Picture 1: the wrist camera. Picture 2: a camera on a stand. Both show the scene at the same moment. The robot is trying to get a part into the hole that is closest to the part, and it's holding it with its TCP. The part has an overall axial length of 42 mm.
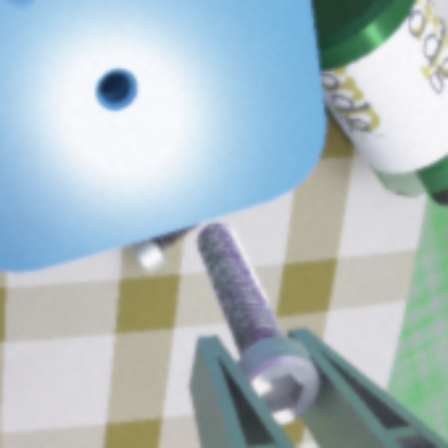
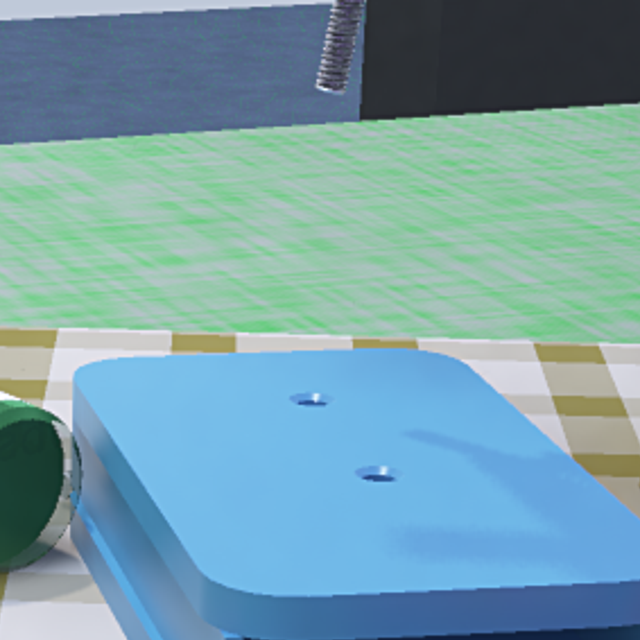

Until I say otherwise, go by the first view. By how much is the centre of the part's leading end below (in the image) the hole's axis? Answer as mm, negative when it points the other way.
+3

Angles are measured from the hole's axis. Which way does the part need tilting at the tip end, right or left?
Left

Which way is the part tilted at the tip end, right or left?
Right

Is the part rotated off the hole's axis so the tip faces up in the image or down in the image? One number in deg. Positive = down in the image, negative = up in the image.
+2

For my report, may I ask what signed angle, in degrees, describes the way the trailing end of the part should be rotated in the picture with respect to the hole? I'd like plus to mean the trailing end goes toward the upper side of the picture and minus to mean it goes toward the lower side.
-2°
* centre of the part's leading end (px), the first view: (215, 239)
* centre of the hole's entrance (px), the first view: (116, 89)
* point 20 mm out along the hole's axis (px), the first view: (145, 124)
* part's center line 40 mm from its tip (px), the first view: (278, 386)
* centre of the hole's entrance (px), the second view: (312, 399)
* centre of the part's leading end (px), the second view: (330, 89)
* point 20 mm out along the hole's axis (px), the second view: (317, 299)
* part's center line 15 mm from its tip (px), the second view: (347, 11)
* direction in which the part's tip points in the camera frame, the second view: [-0.15, 0.90, 0.41]
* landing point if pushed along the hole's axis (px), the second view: (314, 395)
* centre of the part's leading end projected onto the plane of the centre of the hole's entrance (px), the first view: (113, 104)

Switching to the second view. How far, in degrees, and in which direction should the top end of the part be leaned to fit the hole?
9° to the left
